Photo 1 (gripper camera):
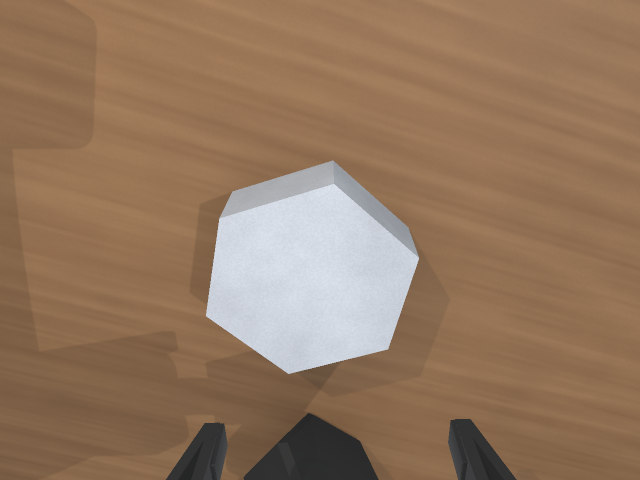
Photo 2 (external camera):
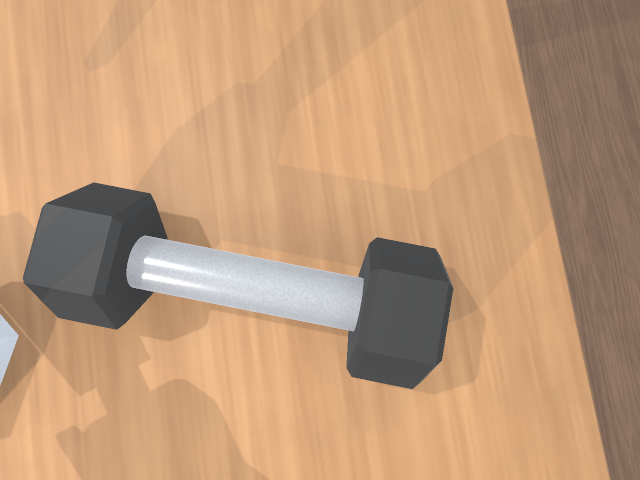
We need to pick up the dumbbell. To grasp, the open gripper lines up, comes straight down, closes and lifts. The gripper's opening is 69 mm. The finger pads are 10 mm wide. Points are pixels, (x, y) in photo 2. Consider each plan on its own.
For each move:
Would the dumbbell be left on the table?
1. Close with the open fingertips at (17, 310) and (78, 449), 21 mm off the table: Yes
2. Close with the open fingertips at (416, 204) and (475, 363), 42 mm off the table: Yes
